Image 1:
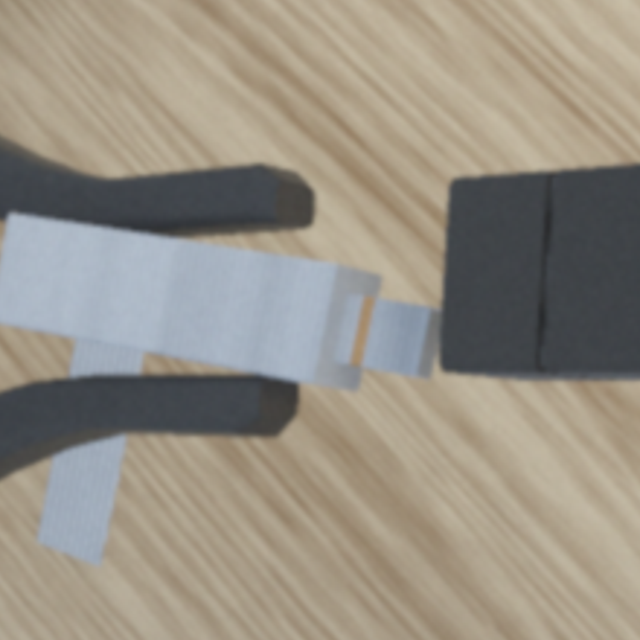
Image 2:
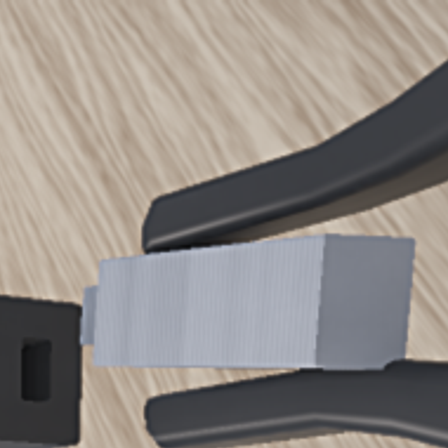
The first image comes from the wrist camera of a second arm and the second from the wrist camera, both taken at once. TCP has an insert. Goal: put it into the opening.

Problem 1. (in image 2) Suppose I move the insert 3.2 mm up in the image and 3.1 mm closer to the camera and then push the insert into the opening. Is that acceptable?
Not yet. That move goes the wrong way. Tilt the insert's back end 6 degrees up in the image and 10 degrees farther from the camera, pivoting on its tip. Twist it 3 degrees clockwise, as seen from its back end. Shift the insert 3.2 mm down in the image and 3.1 mm closer to the camera. Then slide it straight in.
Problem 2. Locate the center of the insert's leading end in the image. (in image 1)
(430, 343)
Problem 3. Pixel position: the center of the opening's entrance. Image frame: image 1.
(484, 281)
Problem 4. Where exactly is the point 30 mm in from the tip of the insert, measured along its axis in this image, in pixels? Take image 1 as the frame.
(90, 284)
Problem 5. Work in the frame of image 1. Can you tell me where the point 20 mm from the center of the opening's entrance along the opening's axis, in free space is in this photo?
(254, 289)
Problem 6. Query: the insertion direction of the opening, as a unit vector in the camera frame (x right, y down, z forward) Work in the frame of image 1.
[0.68, 0.09, -0.73]
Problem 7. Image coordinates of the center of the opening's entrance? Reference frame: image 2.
(36, 369)
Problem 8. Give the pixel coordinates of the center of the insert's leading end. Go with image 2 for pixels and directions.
(94, 316)
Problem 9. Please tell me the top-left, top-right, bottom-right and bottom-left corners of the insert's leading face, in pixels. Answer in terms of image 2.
(83, 286), (108, 287), (104, 345), (79, 345)
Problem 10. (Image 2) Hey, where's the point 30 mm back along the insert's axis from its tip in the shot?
(304, 305)
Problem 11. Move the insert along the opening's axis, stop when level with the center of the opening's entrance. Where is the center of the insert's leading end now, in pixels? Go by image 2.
(56, 326)
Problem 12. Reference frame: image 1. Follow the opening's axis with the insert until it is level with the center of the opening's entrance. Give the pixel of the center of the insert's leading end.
(497, 343)
